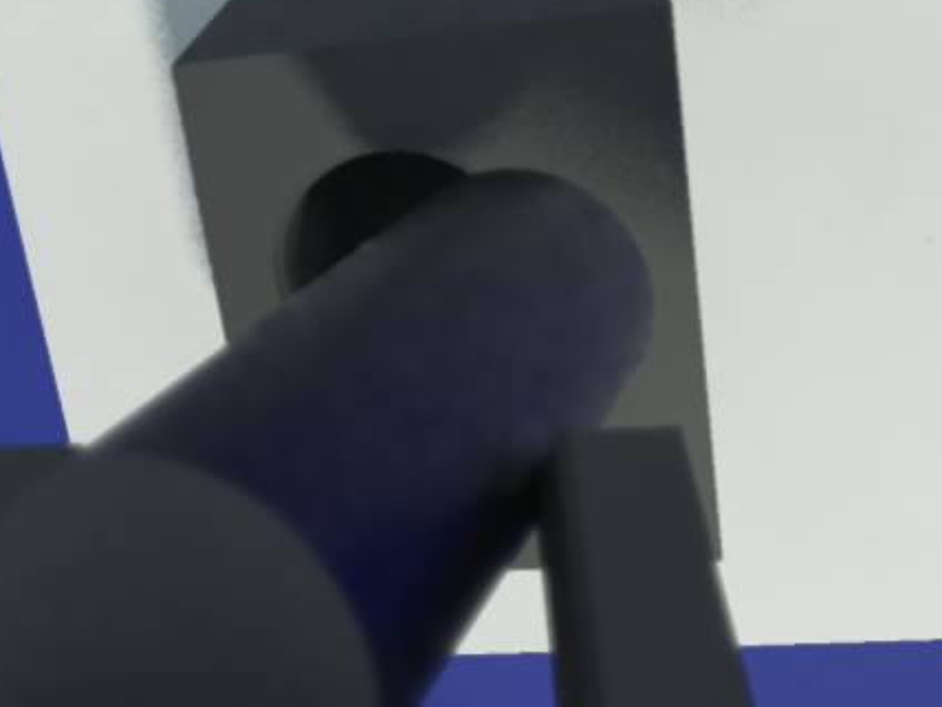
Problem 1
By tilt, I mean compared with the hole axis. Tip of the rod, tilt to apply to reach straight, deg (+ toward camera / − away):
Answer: 3°
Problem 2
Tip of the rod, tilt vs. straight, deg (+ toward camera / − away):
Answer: -3°
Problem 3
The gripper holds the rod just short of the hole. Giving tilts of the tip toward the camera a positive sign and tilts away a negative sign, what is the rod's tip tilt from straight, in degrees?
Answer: -3°
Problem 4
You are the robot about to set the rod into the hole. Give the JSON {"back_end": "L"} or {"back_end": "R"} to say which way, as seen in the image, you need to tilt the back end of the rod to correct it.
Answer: {"back_end": "R"}
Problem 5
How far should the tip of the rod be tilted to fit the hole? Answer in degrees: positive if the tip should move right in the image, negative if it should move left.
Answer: -16°
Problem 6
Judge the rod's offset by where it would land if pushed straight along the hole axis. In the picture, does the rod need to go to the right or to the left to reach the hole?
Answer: It needs to go to the left.
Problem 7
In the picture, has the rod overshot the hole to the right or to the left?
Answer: It has overshot to the right.
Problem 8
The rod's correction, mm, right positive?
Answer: -12.1 mm
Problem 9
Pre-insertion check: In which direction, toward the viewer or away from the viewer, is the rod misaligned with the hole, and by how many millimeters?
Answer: Toward the viewer, 7.2 mm
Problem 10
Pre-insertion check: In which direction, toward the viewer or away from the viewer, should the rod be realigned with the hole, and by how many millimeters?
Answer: Away from the viewer, 7.2 mm
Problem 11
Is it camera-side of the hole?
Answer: Yes.
